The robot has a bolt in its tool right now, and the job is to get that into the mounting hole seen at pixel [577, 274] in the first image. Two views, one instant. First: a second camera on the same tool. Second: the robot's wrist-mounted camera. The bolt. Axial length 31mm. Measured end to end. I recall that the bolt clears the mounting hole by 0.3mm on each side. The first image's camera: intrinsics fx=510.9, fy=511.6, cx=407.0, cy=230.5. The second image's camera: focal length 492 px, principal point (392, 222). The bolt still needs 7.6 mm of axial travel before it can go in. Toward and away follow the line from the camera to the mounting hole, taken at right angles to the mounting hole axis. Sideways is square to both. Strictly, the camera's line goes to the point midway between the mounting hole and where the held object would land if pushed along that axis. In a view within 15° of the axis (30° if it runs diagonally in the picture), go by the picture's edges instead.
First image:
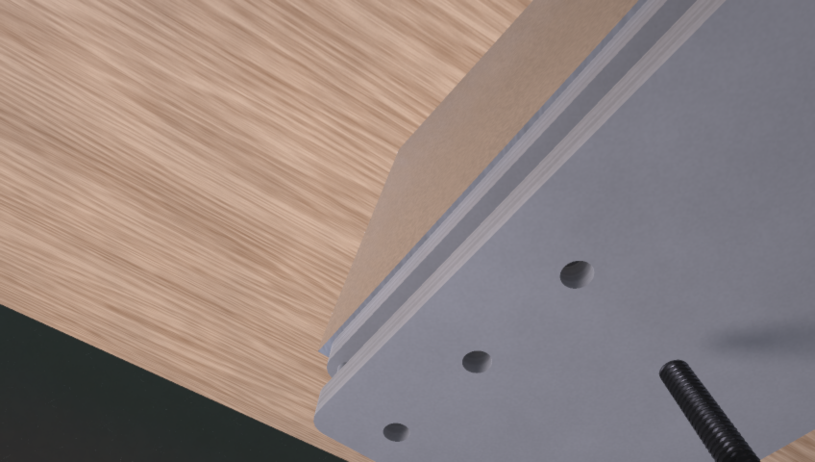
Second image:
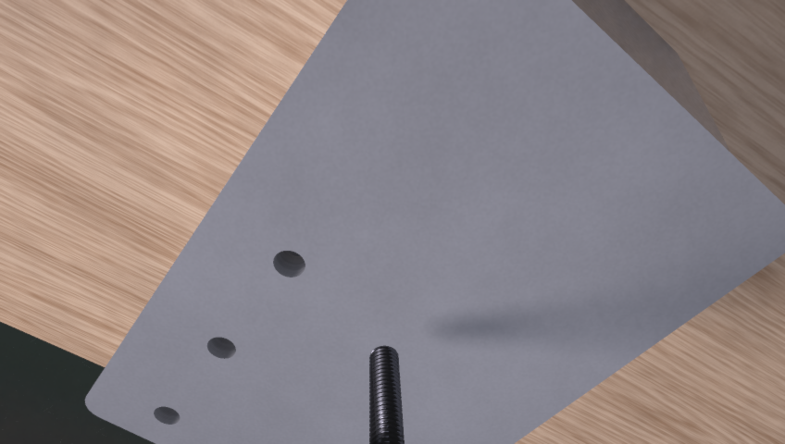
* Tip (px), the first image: (673, 370)
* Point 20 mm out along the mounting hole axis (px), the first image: (608, 344)
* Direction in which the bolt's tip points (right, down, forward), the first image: [-0.04, -0.47, 0.88]
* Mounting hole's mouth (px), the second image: (289, 264)
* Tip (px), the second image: (384, 355)
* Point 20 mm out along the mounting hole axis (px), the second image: (262, 331)
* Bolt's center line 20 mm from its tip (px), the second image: (386, 440)
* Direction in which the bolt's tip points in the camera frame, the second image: [-0.04, -0.47, 0.88]
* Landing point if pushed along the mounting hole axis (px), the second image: (386, 330)
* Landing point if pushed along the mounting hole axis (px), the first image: (658, 343)
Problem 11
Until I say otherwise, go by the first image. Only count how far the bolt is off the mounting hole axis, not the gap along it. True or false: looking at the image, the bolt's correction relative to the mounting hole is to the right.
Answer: False
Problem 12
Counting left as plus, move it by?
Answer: 7.8 mm
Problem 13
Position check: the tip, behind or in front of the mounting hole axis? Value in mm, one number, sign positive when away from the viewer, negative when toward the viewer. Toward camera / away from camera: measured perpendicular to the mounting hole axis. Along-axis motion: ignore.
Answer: +24.5
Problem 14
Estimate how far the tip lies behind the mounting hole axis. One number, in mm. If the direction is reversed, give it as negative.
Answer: +24.5
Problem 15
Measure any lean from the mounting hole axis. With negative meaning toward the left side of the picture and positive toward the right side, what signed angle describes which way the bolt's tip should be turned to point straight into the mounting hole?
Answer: +4°
